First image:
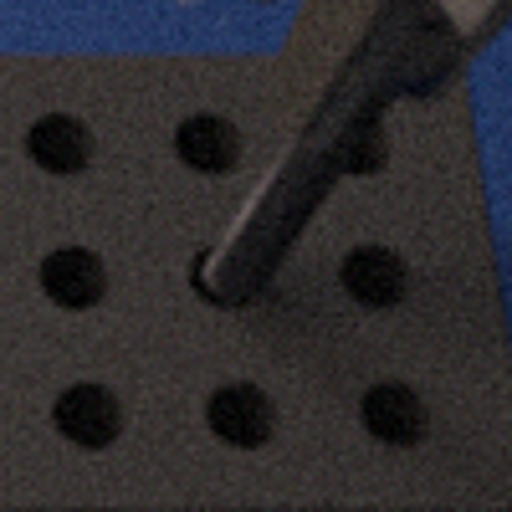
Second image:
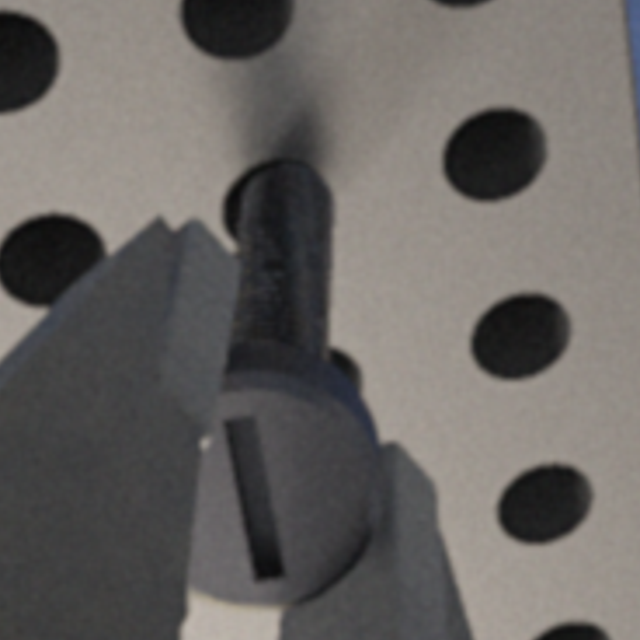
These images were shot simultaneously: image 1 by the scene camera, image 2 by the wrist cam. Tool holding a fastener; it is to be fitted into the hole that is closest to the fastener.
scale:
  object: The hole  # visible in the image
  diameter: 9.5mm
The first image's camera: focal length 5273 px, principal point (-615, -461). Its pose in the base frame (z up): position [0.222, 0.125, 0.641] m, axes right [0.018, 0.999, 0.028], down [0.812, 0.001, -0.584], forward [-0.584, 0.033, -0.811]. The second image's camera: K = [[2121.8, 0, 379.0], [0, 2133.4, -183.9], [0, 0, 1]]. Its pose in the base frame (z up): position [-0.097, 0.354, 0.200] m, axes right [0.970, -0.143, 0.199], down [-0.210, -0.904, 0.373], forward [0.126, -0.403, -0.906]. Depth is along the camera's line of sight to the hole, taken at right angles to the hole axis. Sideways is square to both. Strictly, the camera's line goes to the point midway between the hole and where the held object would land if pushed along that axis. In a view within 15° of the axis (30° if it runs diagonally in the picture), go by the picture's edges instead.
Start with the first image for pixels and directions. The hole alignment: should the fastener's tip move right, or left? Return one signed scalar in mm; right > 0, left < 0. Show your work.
Tip at (232, 280), hole at (225, 277)
Gap along the axis ≈ 1.2 mm
Pushed straight in, it lands at (231, 284)
Its miss has a component of 7.4 px right
Scale that way ≈ 8.06 px/mm
Offset = 7.4 / 8.06 = 0.9 mm
Answer: -0.9

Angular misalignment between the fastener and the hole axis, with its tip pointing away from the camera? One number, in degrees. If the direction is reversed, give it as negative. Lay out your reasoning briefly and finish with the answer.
If it were straight, the fastener would be seen about 30° from end-on
It's seen about 45° from end-on
Its rear end leans 45 - 30 = 15° farther from the camera, so its tip points closer to the camera
Answer: -15

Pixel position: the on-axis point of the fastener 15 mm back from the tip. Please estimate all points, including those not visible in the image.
(280, 209)

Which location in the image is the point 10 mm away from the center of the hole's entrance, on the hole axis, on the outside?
(238, 239)

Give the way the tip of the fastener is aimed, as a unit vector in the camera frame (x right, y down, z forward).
[-0.29, 0.68, 0.67]

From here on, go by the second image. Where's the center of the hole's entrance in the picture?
(276, 207)

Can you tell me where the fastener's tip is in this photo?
(289, 207)

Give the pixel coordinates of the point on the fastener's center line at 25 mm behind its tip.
(275, 321)

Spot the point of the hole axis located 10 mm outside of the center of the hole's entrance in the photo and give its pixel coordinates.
(295, 275)

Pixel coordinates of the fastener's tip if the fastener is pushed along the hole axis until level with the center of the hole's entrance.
(286, 199)

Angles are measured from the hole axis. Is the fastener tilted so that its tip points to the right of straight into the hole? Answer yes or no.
yes

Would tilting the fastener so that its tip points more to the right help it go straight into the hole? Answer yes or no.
no

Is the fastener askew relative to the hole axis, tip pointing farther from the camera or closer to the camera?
farther

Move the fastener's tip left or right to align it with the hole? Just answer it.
left
